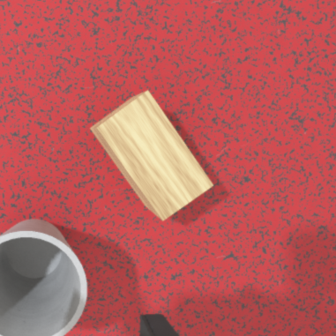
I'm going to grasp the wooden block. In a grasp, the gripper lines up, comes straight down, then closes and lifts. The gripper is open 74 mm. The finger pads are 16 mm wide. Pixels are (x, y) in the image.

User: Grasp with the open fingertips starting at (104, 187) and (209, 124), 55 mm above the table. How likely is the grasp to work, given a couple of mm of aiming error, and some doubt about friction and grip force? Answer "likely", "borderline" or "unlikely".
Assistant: borderline
